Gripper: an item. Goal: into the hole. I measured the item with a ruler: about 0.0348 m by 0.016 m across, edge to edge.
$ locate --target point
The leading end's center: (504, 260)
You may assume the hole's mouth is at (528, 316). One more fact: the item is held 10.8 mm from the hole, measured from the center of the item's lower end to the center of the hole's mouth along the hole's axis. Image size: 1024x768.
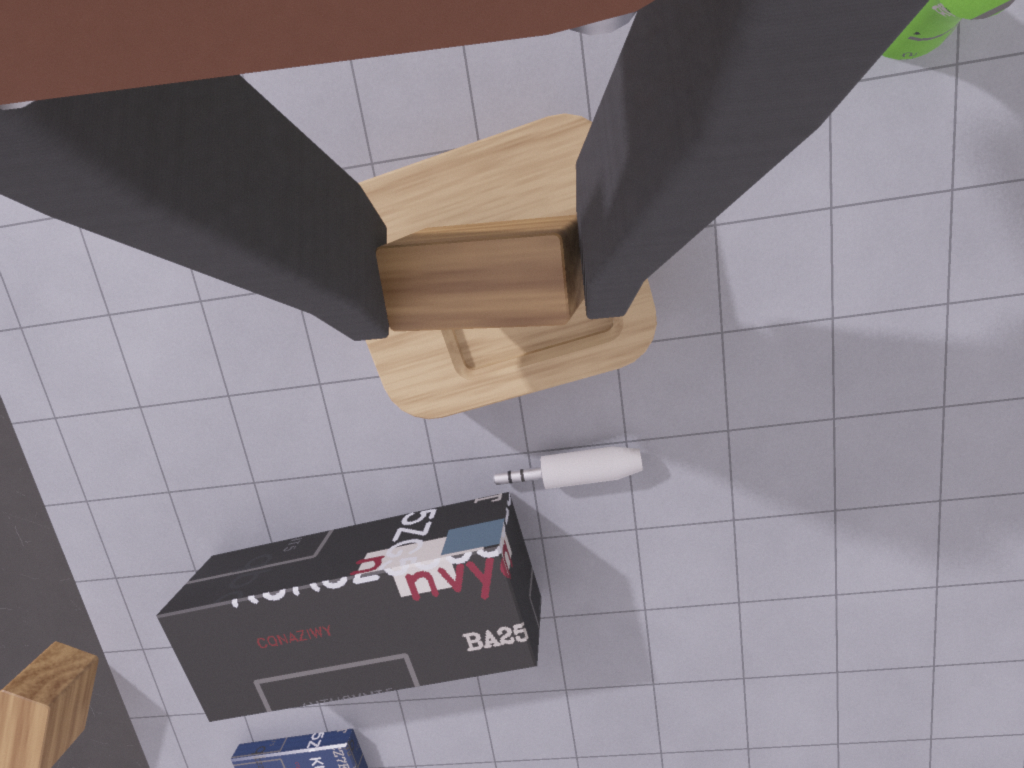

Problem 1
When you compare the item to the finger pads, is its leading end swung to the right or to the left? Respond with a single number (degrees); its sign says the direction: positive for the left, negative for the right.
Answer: -13.3

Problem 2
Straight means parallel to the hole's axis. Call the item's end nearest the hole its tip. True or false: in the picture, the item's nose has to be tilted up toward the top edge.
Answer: False

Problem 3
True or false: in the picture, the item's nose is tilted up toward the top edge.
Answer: True

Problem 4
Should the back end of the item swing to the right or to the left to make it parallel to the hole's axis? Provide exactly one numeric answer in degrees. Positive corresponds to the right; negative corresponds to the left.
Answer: 11.1

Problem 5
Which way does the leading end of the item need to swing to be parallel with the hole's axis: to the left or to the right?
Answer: left

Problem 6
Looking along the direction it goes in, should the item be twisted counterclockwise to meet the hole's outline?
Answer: Yes.

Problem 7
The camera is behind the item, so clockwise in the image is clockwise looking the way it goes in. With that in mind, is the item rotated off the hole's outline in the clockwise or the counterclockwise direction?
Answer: It's rotated off in the clockwise direction.

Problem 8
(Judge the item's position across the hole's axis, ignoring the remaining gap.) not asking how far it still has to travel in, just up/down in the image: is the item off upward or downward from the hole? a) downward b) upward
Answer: b

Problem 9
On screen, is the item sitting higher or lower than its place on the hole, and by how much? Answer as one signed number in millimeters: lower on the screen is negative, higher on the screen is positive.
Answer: +14.0 mm
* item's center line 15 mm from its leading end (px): (482, 276)
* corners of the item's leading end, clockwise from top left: (421, 227), (584, 213), (591, 293), (433, 301)
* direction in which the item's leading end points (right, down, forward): [0.27, -0.37, 0.89]
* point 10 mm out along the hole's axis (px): (525, 326)
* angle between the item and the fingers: 36.1°
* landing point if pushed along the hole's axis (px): (509, 254)
